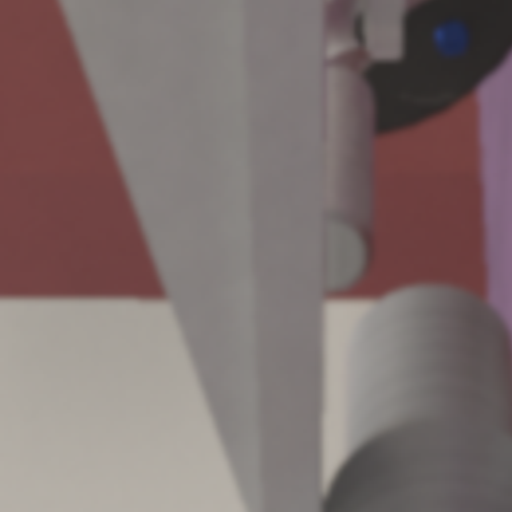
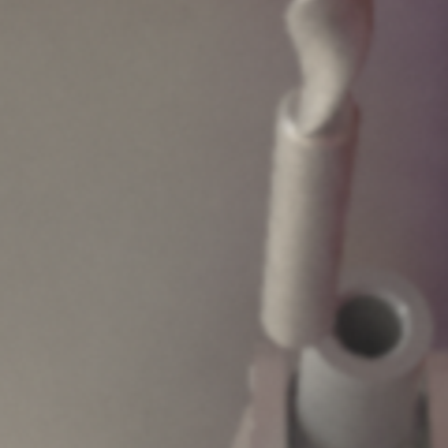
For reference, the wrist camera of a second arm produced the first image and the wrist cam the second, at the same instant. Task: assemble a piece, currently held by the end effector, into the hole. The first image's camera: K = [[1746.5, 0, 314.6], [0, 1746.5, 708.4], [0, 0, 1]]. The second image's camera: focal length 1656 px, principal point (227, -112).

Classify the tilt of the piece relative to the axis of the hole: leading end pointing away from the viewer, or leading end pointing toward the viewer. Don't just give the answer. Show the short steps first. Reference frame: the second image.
Leading end at (297, 321)
30 mm back along its center line: (317, 132)
If it were straight, that would be at (315, 150)
The difference has a component of 19.3 px away from the viewer
At about 9.56 px/mm, that's 19.3 / 9.56 = 2.0 mm
Its rear end leans asin(2.0 / 30) = 4° that way, so its leading end points toward the viewer
Answer: toward

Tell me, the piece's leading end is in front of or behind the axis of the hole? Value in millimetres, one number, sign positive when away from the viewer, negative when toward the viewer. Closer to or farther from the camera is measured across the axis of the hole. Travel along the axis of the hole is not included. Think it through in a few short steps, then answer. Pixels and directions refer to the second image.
The second image: leading end at (297, 321), hole at (369, 322)
The first image: leading end at (329, 255), hole at (429, 360)
Let g be the gap along the axis, d the offset away from the second image's camera, and s the offset to the right in the second image
s ≈ -7.3 mm
In the second image it looks -1.3 mm out along the axis: 0.48 g + 0.87 d + 0.04 s = -1.3
In the first image it looks 8.7 mm out along the axis: 0.53 g - 0.85 d + 0.03 s = 8.7
Solving: g = 7.9 mm, d = -5.5 mm
Answer: -5.5

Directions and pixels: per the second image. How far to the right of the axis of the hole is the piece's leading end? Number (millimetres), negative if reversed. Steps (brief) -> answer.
Leading end at (297, 321), hole at (369, 322)
Gap along the axis ≈ 7.9 mm
Pushed straight in, it lands at (293, 359)
Its miss has a component of 70.4 px to the left
Scale that way ≈ 9.65 px/mm
Offset = 70.4 / 9.65 = 7.3 mm
Answer: -7.3

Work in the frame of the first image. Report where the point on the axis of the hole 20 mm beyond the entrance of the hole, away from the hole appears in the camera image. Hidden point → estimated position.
(422, 234)

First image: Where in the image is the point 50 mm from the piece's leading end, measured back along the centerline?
(337, 39)

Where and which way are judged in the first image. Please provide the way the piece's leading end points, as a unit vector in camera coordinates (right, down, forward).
[-0.02, 0.64, -0.77]

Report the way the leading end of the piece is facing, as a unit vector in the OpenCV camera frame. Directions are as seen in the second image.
[-0.03, 0.73, 0.68]

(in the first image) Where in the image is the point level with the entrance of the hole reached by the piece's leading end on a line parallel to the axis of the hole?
(328, 307)
